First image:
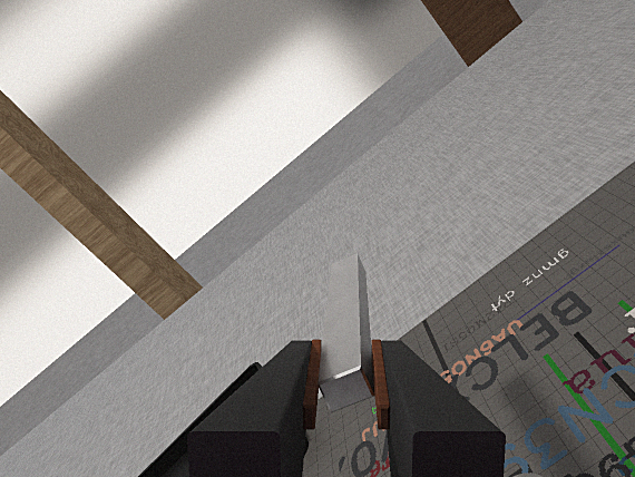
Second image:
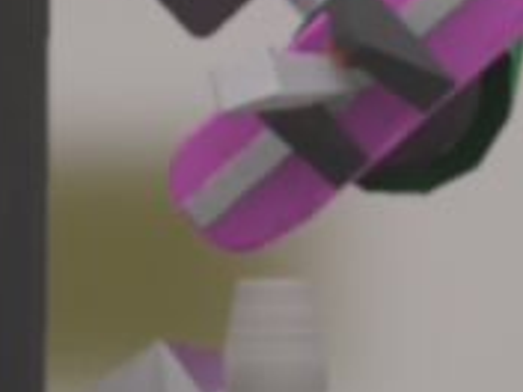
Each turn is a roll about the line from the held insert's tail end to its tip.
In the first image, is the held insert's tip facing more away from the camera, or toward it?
Away
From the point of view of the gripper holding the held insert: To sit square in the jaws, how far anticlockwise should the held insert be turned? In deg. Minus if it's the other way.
-23
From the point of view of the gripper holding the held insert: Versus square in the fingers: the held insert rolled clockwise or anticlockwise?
Anticlockwise
